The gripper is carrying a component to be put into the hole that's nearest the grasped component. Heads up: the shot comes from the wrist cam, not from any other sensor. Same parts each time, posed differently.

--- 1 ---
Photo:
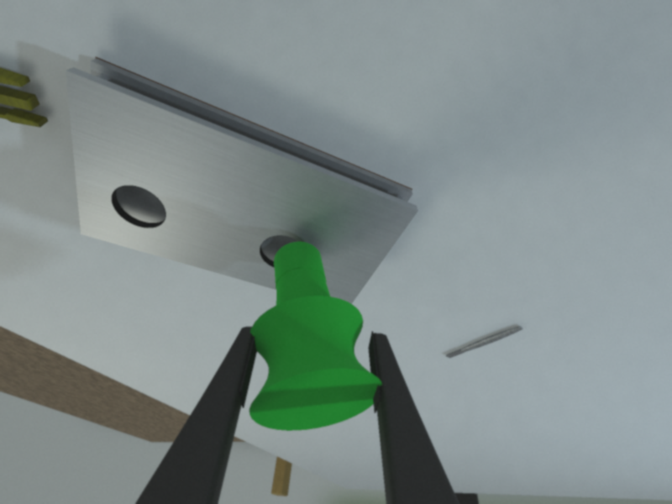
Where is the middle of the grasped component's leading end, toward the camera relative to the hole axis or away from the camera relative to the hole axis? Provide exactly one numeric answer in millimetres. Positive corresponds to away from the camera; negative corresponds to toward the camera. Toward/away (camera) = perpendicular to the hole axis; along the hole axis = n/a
-5.0

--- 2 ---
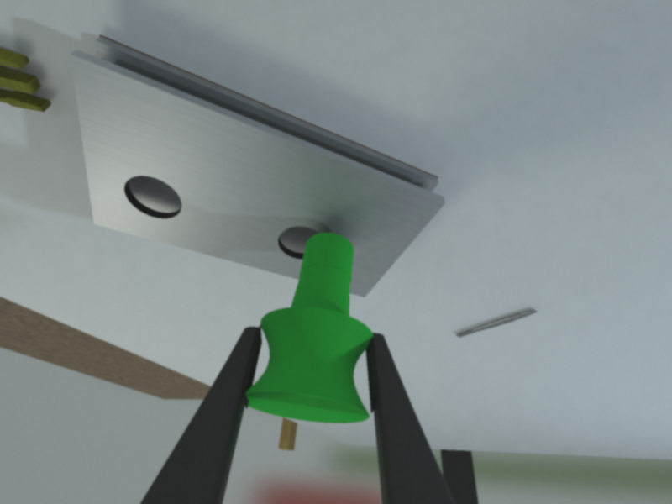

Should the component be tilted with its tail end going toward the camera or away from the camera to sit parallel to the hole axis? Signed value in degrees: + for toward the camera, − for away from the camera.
7.3

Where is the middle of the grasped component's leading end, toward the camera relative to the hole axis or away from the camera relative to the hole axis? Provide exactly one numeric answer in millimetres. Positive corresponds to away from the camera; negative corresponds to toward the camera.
-6.3

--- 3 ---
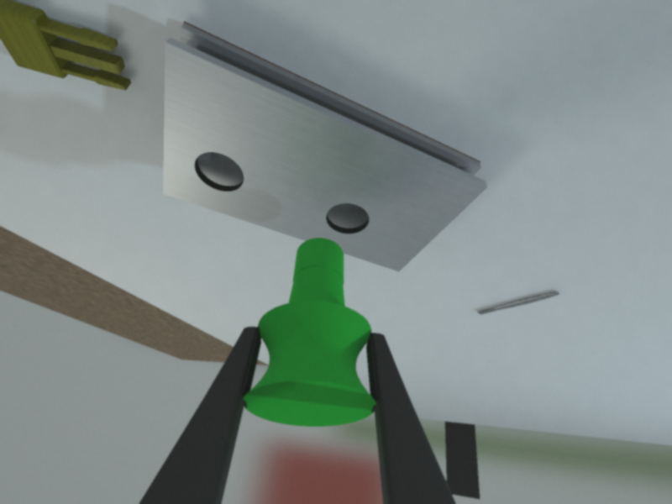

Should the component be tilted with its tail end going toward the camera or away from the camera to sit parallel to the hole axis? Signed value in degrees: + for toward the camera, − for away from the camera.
-4.7

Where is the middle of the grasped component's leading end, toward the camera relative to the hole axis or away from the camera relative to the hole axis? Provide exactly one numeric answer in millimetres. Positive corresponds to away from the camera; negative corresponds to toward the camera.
-1.3

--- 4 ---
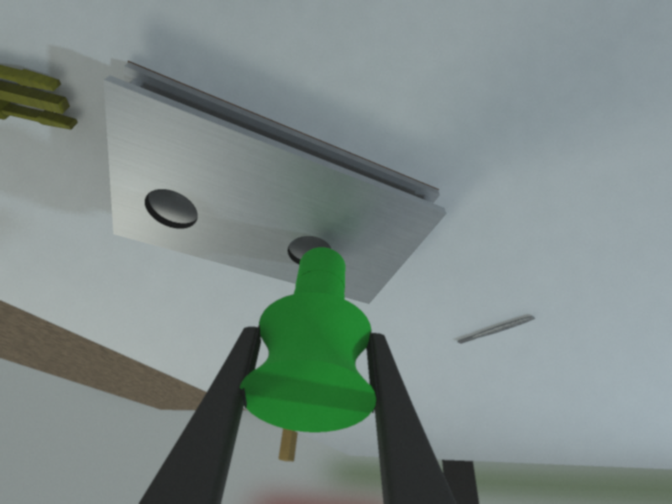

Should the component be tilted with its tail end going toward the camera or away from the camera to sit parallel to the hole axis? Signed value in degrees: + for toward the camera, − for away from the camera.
-8.2

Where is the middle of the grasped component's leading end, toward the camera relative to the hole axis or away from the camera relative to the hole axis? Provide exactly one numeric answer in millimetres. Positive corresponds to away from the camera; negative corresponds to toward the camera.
-1.3

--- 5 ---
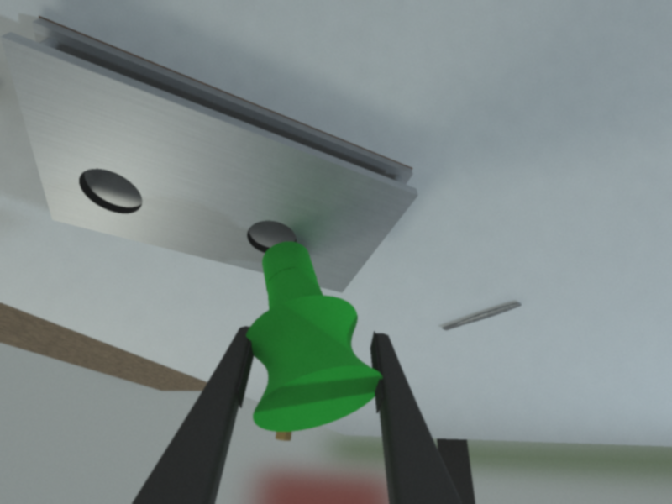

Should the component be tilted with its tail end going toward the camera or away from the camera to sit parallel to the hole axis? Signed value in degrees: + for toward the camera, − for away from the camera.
-7.9

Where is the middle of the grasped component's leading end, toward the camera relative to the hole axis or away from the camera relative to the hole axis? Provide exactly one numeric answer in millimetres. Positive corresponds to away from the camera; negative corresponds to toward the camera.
7.2
